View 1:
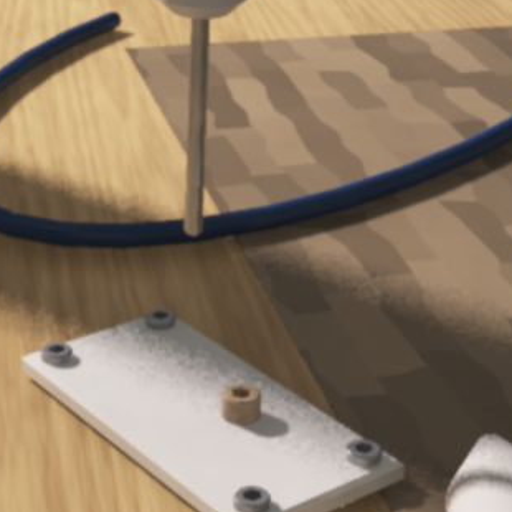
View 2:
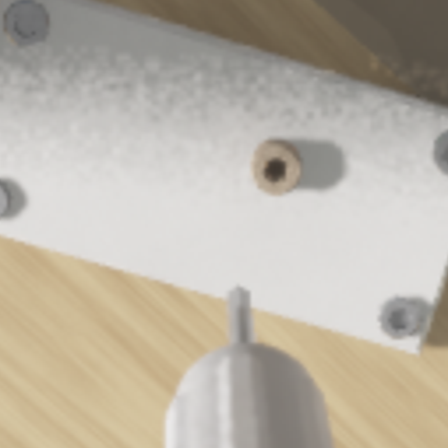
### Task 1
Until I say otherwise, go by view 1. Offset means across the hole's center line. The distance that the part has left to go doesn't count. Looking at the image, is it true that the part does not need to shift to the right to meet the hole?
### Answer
No
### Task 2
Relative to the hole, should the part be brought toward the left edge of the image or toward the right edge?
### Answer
It should be brought toward the right edge.
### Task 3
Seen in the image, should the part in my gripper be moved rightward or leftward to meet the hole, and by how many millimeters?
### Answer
Rightward, 9.7 mm
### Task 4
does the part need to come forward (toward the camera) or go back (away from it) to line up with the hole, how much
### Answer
back, 4.5 mm
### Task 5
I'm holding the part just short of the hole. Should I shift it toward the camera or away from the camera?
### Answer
I should shift it away from the camera.
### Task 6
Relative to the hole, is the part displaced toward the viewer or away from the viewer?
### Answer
Toward the viewer
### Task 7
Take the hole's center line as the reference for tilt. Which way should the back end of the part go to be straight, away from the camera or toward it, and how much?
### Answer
Away from the camera, 2 degrees.
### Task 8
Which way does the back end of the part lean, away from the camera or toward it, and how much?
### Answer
Toward the camera, 2 degrees.
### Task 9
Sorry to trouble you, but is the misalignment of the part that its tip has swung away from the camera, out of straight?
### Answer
Yes
